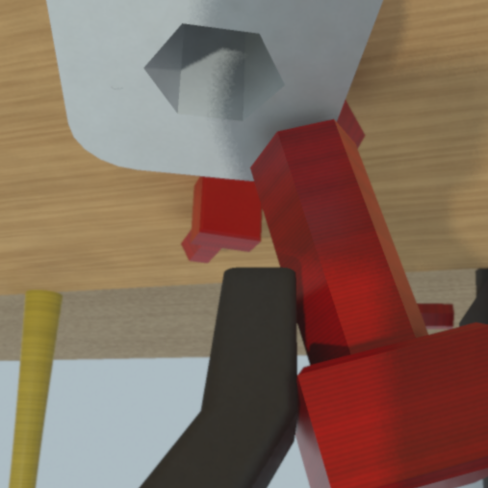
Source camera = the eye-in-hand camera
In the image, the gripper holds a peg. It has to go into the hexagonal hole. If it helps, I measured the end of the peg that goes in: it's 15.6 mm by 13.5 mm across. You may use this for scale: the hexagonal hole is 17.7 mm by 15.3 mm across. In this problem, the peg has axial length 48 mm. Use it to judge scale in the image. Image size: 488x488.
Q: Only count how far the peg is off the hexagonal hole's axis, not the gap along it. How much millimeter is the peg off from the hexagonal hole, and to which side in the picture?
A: 12 mm to the right
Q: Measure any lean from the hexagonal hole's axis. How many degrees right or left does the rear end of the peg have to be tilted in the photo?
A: 15° left.
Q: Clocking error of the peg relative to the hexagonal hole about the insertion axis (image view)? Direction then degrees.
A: CCW 10 deg
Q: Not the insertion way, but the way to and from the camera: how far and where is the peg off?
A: 13 mm too far from the camera
